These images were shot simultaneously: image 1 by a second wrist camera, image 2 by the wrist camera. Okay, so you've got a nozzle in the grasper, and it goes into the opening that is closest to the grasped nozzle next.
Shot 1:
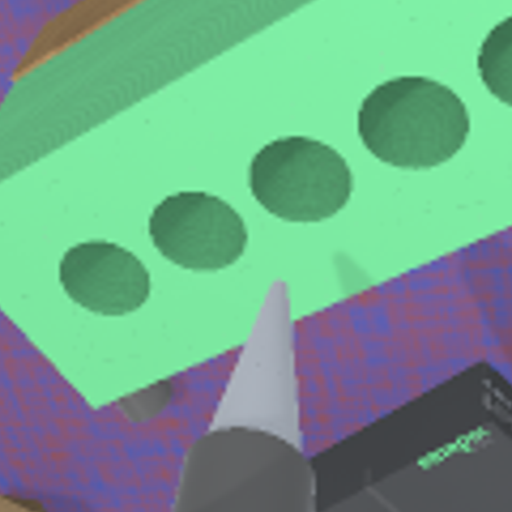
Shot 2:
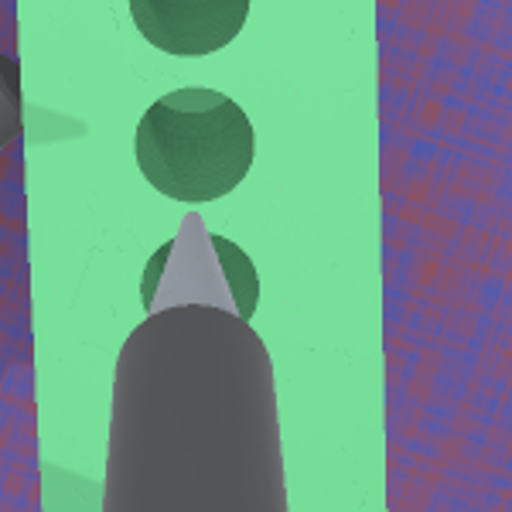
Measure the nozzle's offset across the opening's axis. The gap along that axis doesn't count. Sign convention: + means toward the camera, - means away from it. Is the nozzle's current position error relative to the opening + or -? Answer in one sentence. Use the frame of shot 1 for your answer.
The error is -.
